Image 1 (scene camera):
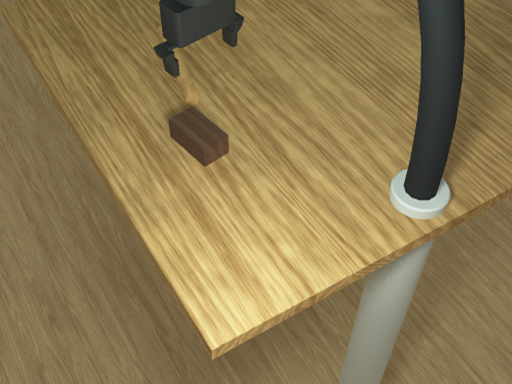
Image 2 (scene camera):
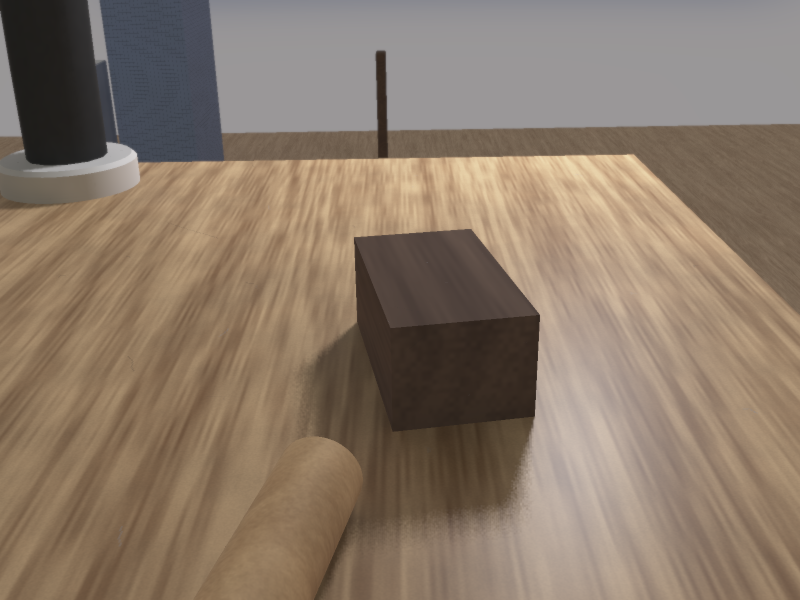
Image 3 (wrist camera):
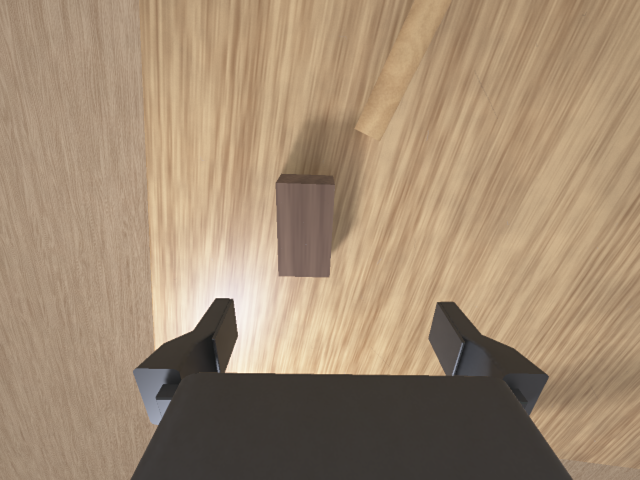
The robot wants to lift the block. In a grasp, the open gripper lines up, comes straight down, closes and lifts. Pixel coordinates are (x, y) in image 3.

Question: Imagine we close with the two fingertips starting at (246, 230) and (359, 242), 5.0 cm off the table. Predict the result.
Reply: The fingers miss it, and close on air.
